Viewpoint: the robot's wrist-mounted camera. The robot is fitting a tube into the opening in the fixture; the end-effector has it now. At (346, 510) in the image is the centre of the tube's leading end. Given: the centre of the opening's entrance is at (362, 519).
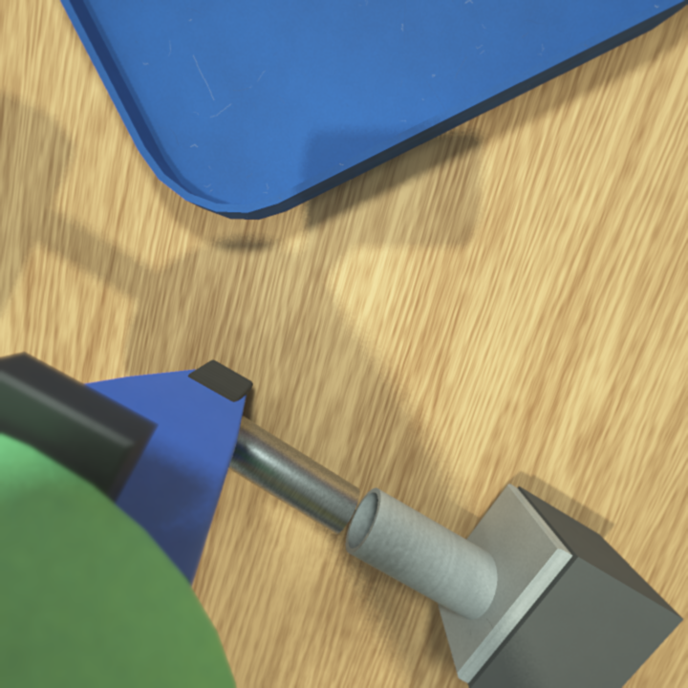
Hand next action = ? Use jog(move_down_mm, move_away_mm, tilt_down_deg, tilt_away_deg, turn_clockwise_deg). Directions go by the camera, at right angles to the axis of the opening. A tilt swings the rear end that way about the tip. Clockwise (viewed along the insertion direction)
jog(-0.1, -5.4, 2, -1, 0)

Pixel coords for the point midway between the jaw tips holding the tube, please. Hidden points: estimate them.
(210, 411)

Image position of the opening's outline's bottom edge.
(350, 547)

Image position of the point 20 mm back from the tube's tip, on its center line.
(302, 482)

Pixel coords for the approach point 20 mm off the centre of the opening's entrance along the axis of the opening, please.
(316, 492)

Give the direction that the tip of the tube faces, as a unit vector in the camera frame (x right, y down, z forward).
[0.84, 0.54, 0.06]

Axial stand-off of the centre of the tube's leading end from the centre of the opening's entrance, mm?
5.3 mm

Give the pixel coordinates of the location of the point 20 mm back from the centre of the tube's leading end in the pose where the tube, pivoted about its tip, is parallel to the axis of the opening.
(301, 484)

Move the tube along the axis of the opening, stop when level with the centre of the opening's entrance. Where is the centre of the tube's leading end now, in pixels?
(358, 517)
